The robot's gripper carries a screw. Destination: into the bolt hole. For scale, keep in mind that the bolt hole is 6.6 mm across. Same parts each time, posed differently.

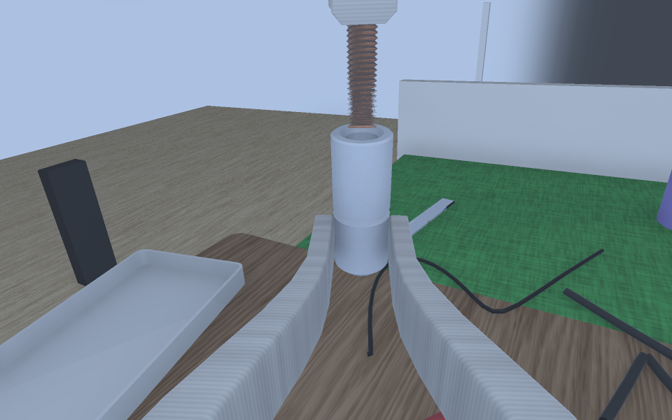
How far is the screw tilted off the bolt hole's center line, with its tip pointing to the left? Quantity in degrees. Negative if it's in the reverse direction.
0
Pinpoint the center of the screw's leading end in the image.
(361, 127)
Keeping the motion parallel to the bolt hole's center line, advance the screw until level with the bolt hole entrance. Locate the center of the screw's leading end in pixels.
(361, 132)

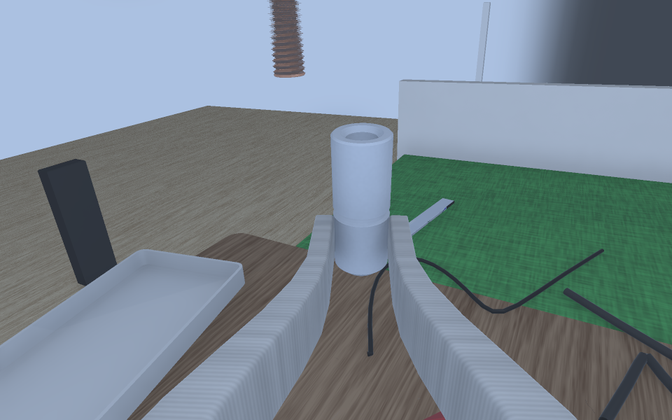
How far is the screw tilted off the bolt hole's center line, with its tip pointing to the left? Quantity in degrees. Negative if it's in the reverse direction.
0
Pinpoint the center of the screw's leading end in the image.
(289, 75)
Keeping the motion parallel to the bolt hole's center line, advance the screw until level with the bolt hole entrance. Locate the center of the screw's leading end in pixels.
(294, 135)

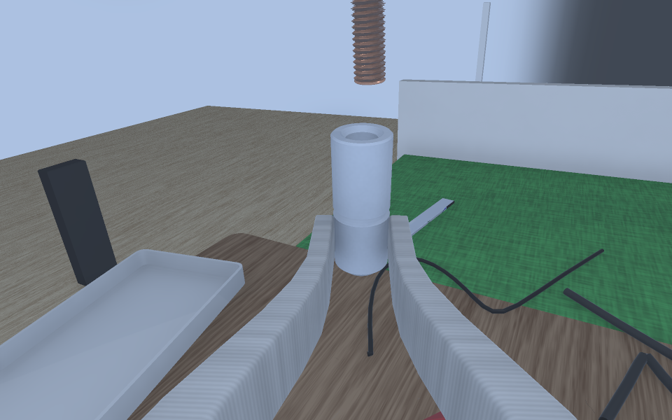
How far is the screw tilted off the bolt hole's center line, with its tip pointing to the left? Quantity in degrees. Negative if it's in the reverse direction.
-2
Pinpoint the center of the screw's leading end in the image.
(369, 81)
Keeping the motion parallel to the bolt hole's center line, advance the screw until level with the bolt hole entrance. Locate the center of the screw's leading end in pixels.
(369, 133)

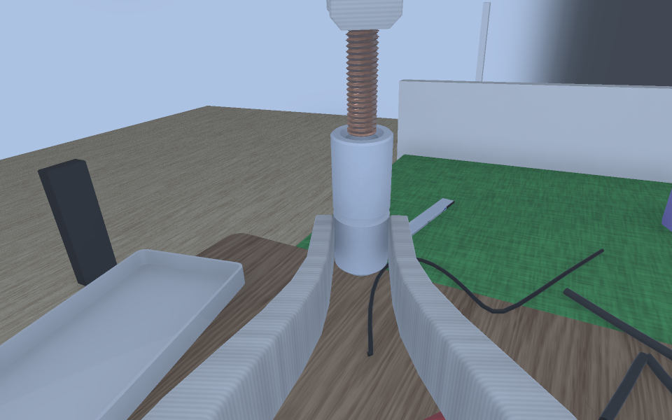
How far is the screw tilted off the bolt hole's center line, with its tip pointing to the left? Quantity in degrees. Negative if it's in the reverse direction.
0
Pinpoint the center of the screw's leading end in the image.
(361, 131)
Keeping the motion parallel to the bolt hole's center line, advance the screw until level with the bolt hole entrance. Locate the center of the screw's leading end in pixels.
(361, 132)

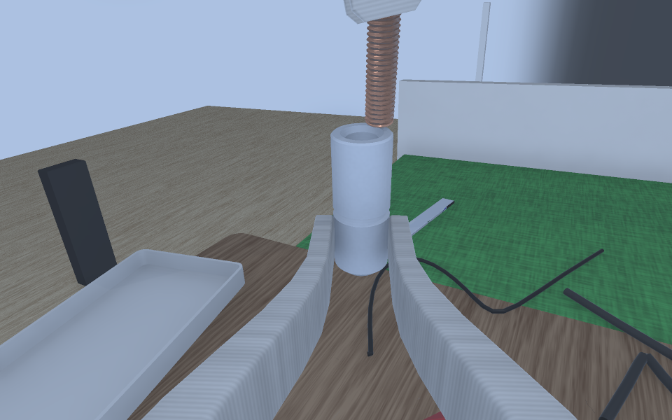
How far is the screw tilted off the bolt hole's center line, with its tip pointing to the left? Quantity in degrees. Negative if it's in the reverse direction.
1
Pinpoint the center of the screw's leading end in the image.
(379, 121)
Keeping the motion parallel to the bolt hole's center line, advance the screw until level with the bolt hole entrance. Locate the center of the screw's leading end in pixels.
(379, 126)

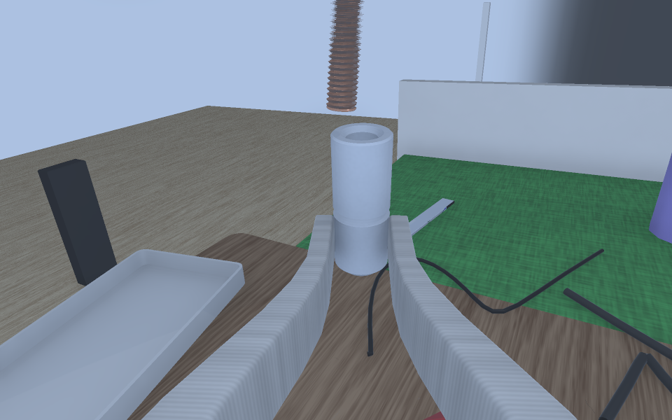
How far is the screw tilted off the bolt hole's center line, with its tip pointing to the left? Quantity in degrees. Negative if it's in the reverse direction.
5
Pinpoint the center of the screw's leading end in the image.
(341, 108)
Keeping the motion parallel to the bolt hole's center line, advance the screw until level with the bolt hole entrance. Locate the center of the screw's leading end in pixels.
(341, 133)

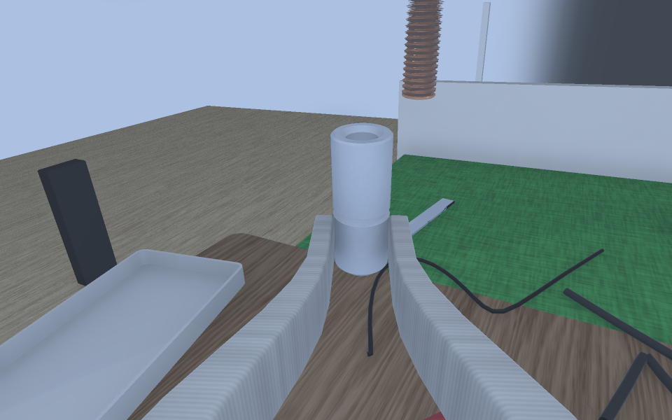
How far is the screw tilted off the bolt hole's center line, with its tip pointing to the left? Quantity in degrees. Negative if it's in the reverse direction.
0
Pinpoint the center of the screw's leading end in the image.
(418, 95)
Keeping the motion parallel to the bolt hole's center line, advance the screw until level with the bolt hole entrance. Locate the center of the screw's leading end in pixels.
(414, 142)

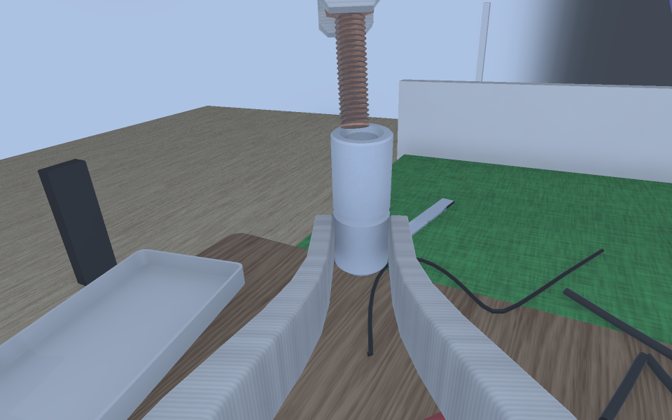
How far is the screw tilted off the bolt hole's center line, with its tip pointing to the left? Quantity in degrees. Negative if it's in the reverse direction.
-3
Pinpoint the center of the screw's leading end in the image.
(354, 127)
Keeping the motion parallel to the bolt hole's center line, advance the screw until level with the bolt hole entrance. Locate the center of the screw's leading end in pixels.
(354, 134)
